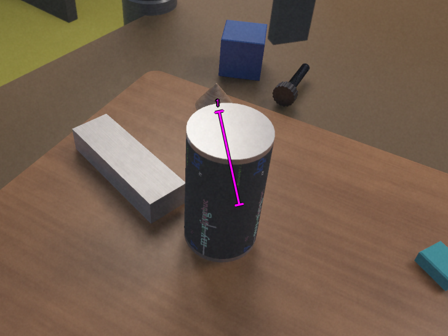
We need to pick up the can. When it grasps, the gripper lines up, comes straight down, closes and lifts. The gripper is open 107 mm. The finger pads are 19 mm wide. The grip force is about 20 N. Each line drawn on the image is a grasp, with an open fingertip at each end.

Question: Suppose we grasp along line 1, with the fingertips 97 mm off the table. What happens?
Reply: It's held firmly, and lifts cleanly.
